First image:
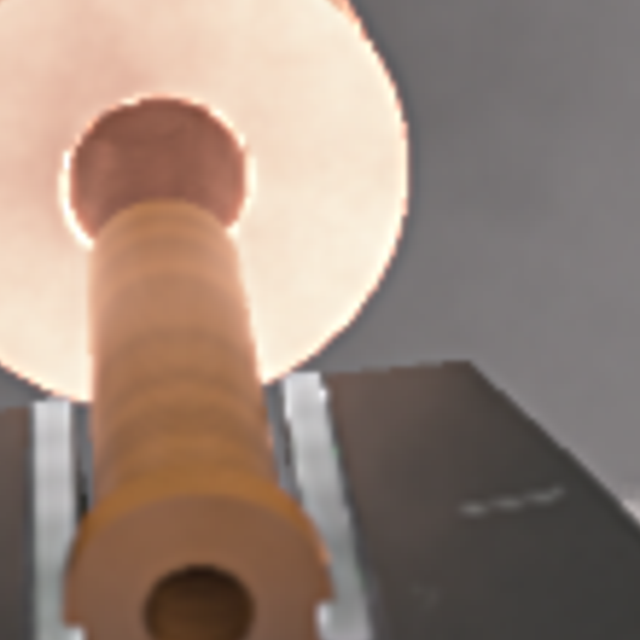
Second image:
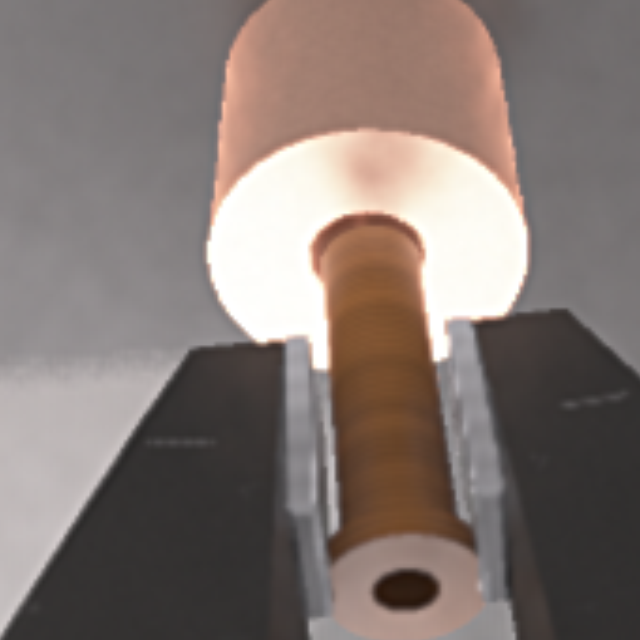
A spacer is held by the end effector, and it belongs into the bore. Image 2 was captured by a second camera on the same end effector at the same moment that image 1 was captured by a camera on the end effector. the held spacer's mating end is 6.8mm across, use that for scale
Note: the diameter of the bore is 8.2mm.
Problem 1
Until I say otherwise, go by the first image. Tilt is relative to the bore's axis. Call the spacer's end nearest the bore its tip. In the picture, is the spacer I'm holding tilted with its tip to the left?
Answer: No
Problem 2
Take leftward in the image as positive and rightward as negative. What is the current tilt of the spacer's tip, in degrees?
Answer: -3°
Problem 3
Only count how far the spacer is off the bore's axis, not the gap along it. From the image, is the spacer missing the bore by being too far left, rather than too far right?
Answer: Yes
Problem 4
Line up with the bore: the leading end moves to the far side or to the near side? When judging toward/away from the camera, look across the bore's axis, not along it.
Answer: Near side
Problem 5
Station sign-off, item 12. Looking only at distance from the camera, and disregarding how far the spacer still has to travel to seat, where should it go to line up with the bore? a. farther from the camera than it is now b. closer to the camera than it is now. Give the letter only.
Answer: b
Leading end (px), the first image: (163, 270)
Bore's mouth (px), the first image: (158, 185)
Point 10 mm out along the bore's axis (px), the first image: (180, 277)
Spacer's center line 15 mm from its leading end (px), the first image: (180, 434)
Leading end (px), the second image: (370, 264)
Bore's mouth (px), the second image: (367, 259)
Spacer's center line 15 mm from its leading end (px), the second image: (388, 424)
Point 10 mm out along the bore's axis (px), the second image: (370, 357)
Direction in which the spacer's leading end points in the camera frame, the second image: [-0.02, -0.61, 0.79]
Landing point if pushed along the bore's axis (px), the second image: (369, 231)
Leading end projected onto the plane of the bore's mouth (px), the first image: (155, 238)
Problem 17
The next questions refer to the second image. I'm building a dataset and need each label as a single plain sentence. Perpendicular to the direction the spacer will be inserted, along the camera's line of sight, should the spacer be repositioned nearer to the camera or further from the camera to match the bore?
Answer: It should be repositioned further from the camera.
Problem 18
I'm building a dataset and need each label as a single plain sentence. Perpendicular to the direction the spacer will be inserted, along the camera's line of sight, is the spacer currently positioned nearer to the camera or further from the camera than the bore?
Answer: It is positioned nearer to the camera.
